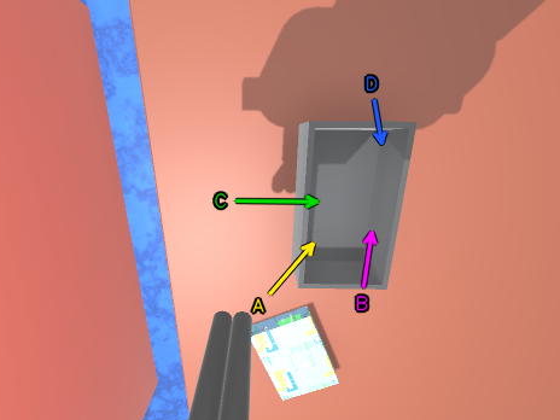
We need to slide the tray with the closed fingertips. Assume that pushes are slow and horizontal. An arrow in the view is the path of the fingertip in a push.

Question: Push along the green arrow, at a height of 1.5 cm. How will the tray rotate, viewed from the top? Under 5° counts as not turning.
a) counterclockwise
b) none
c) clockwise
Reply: b
